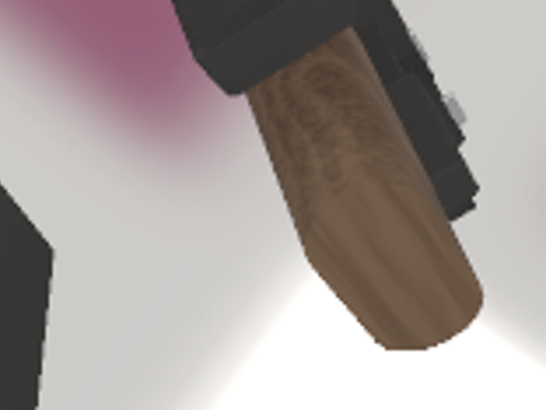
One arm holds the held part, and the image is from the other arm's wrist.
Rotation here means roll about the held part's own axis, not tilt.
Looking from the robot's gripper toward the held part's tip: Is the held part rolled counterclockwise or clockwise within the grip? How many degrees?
counterclockwise, 3°
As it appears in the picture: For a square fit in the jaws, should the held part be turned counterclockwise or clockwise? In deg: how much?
counterclockwise, 3°
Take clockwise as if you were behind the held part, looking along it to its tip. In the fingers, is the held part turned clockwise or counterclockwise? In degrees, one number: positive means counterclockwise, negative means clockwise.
3
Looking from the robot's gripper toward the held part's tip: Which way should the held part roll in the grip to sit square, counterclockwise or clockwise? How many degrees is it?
clockwise, 3°
